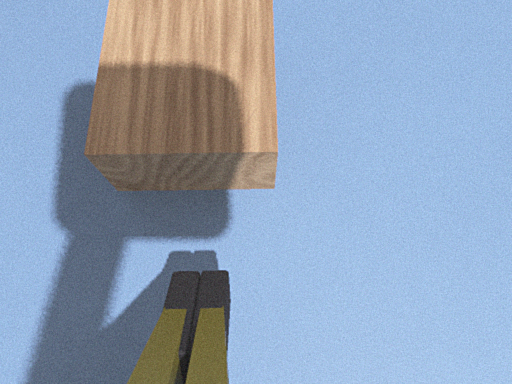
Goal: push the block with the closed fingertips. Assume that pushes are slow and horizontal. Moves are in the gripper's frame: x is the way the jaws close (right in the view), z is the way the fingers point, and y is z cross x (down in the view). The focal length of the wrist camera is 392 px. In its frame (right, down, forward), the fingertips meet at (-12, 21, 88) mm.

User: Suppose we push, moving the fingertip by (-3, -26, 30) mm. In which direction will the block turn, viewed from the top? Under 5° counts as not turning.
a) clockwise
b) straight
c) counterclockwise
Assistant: b

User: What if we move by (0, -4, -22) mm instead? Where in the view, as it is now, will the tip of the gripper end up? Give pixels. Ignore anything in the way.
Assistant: (186, 357)
